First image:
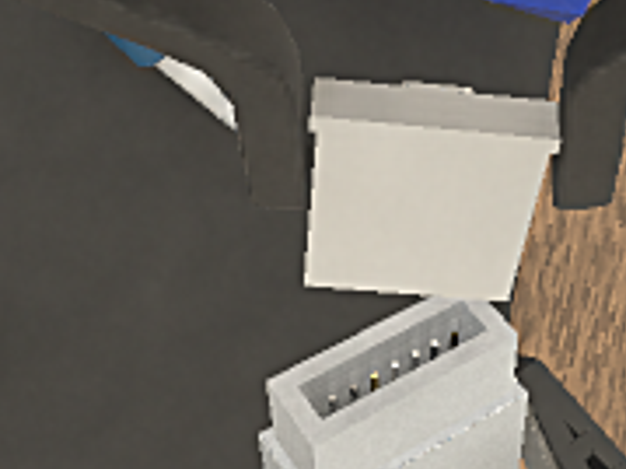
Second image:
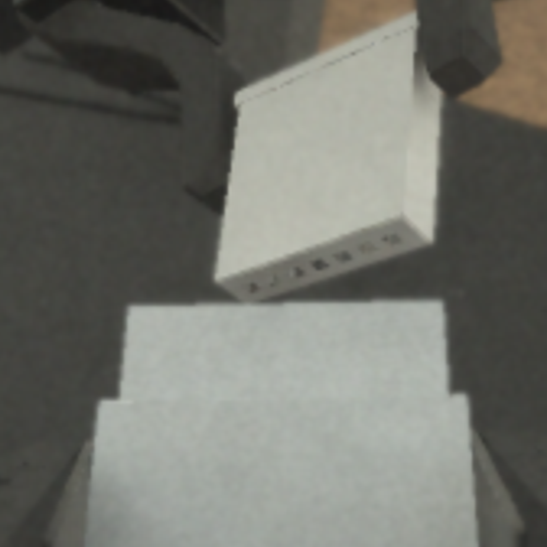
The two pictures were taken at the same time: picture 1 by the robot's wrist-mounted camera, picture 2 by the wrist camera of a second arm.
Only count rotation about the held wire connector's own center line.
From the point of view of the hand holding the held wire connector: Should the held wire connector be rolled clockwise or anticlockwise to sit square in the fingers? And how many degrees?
0°
